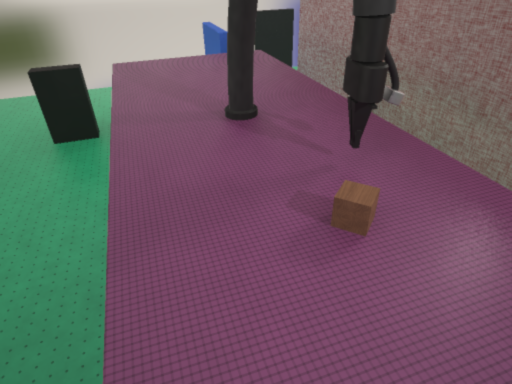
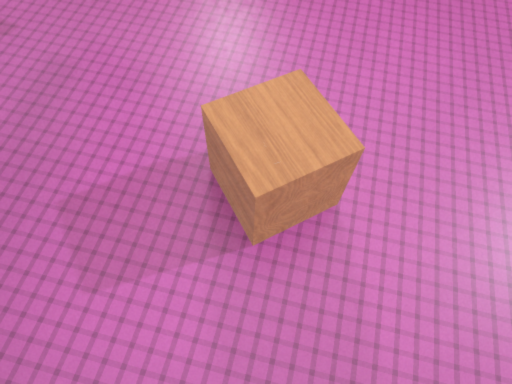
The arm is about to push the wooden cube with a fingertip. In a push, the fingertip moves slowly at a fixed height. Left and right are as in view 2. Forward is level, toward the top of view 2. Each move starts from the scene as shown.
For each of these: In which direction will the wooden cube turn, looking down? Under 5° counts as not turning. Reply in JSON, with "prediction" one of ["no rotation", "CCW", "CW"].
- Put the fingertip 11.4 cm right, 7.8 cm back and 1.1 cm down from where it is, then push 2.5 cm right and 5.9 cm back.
{"prediction": "no rotation"}
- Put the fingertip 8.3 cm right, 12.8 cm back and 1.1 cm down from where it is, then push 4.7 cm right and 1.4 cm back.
{"prediction": "no rotation"}
